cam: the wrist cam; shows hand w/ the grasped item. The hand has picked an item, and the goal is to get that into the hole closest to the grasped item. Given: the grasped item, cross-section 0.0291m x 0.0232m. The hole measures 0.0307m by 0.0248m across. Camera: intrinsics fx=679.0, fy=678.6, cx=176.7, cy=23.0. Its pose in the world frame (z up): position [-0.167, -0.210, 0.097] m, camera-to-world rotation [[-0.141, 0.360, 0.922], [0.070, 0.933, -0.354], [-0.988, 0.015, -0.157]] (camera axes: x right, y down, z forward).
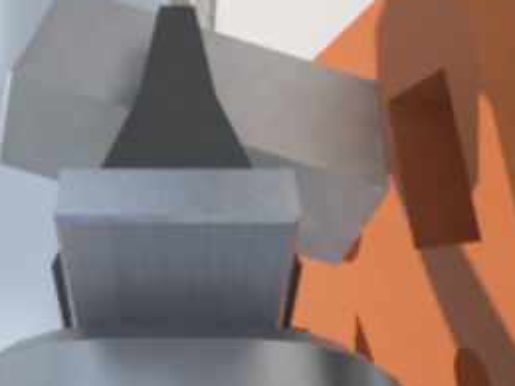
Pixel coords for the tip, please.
[359, 171]
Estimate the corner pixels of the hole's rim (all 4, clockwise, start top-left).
[386, 101], [444, 67], [482, 241], [414, 249]
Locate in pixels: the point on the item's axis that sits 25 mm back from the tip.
[238, 133]
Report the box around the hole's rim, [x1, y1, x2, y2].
[386, 67, 482, 249]
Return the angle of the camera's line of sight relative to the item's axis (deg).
72
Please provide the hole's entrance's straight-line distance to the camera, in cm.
14.2 cm
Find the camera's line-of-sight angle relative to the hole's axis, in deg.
61
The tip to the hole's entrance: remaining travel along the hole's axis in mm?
12 mm
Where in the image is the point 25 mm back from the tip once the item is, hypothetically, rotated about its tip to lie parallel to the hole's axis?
[235, 177]
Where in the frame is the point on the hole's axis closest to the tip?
[368, 165]
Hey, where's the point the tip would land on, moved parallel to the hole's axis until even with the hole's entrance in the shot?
[417, 168]
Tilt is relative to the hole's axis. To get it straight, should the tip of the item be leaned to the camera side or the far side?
Lean it 4° to the far side.
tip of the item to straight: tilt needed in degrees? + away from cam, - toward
+4°
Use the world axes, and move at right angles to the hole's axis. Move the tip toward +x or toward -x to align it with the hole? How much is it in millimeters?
5 mm -x
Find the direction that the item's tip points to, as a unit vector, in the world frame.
[-0.02, 0.34, -0.94]
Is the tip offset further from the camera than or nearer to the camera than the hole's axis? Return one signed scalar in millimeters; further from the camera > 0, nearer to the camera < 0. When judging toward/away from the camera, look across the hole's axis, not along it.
+5
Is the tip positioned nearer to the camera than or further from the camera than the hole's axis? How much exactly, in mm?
5 mm further
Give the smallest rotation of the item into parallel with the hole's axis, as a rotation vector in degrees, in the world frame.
[-20, -1, 0]
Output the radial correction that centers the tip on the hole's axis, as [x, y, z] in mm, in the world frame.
[-4.7, -0.3, 0.0]
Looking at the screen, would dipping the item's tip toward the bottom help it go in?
No
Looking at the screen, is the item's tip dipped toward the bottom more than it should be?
Yes
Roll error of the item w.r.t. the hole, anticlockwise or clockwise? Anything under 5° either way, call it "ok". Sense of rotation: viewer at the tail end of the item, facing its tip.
Anticlockwise
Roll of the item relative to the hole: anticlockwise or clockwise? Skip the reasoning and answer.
Anticlockwise
